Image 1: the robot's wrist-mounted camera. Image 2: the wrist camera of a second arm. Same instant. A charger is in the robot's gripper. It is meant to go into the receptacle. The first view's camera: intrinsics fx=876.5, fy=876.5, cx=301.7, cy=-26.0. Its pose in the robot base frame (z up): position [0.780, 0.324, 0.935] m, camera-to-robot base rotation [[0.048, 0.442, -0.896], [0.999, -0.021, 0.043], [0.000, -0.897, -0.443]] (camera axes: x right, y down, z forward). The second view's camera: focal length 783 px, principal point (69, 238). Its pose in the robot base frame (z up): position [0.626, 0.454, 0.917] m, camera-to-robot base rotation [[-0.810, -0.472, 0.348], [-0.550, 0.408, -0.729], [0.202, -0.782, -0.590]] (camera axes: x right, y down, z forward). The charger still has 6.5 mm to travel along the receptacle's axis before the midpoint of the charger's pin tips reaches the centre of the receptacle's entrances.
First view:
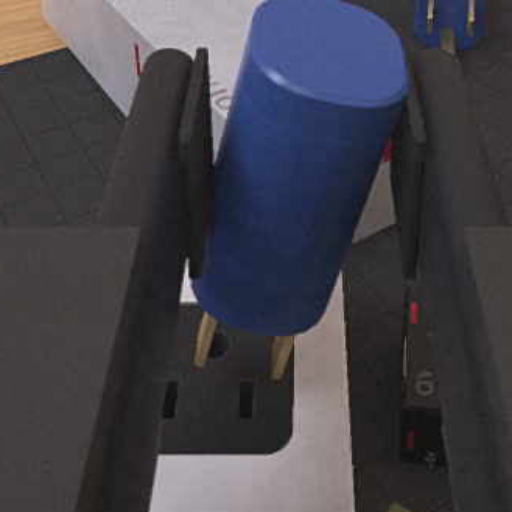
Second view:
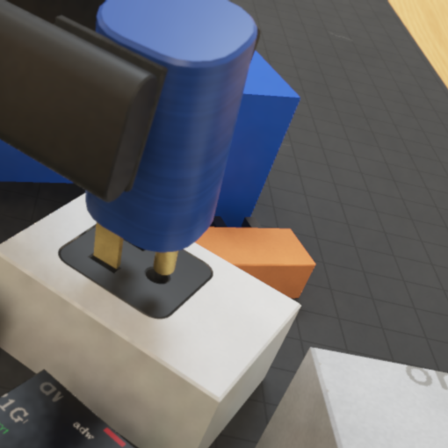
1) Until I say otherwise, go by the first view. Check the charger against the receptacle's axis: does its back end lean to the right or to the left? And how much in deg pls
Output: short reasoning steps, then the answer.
Tip at (240, 332)
50 mm back along its center line: (312, 100)
If it were straight, that would be at (229, 86)
The difference has a component of 81.3 px to the right
At about 6.88 px/mm, that's 81.3 / 6.88 = 11.8 mm
Its back end leans asin(11.8 / 50) = 14° that way, so its tip points to the left
Final answer: right, 14 degrees
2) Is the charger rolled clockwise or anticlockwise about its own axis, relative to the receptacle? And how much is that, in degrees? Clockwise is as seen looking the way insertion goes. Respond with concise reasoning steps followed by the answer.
Across its tip, its midline runs from (199, 325) to (280, 339)
Matched to the receptacle, that would run from (199, 325) to (280, 339)
So it's rolled about 0°
Final answer: 0 degrees
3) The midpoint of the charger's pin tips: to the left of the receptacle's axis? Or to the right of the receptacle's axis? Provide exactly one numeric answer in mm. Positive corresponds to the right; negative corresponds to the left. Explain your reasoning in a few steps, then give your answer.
Tip at (240, 332), receptacle at (211, 371)
Gap along the axis ≈ 6.5 mm
Pushed straight in, it lands at (241, 358)
Its miss has a component of 31.1 px to the right
Scale that way ≈ 5.83 px/mm
Offset = 31.1 / 5.83 = 5.3 mm
Final answer: +5.3
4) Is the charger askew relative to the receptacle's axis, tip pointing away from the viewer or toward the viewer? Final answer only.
away
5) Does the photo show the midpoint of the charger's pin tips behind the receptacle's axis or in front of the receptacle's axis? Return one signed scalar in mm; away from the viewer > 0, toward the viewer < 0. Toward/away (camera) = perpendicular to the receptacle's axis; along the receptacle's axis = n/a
+2.0
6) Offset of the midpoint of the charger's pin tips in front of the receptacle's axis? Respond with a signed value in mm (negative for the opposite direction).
-2.0
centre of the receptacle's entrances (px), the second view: (136, 262)
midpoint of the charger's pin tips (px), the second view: (141, 255)
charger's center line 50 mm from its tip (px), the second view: (169, 69)
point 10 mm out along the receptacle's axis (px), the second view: (148, 229)
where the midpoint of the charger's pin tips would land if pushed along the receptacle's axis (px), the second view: (134, 277)
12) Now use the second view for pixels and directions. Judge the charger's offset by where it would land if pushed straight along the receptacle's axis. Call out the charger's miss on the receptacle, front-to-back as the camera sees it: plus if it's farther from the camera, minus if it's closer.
-5.7 mm
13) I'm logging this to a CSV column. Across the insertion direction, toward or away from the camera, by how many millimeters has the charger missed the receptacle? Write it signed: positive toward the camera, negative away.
5.7
